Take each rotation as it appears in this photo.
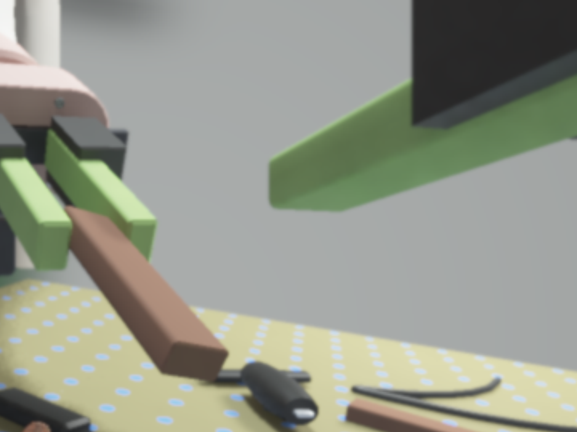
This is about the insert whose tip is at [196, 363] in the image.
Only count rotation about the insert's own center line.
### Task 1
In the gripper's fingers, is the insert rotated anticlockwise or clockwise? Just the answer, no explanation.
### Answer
Clockwise
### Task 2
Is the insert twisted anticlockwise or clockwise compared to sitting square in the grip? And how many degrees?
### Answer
Clockwise, 16°
